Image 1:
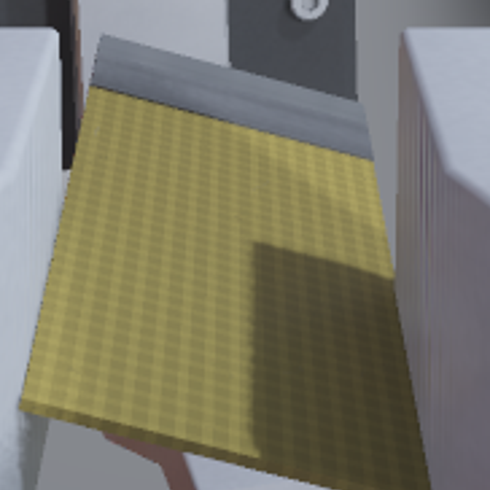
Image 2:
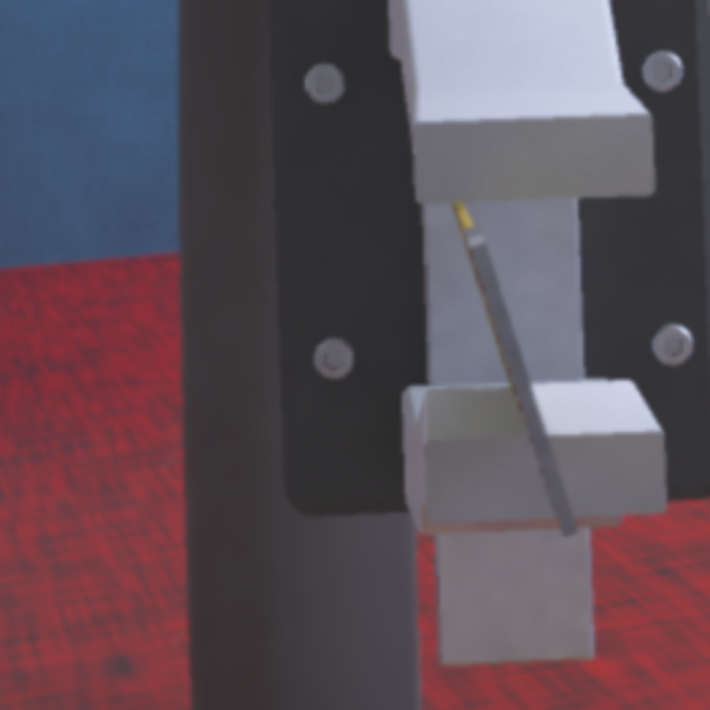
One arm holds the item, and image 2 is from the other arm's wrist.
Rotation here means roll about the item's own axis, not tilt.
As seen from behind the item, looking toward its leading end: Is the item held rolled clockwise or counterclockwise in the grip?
clockwise

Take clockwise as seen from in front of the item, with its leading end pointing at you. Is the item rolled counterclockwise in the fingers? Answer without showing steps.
yes

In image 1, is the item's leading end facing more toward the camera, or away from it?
away
